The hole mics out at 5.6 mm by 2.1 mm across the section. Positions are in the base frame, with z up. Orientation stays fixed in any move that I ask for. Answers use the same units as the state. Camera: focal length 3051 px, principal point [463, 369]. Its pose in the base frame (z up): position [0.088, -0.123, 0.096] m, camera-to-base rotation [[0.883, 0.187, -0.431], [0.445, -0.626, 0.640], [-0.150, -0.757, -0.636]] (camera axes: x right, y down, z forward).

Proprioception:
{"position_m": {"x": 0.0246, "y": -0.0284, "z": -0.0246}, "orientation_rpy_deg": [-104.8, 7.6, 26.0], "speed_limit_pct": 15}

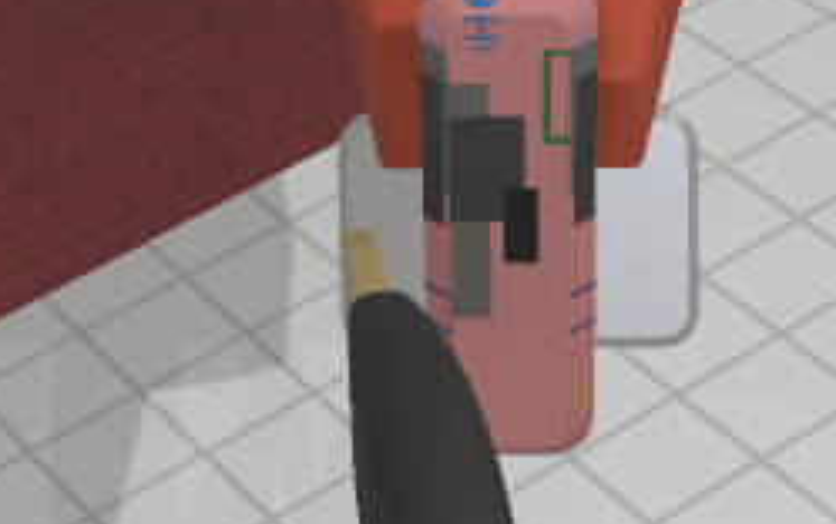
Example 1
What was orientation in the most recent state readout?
[-104.8, 7.6, 26.0]
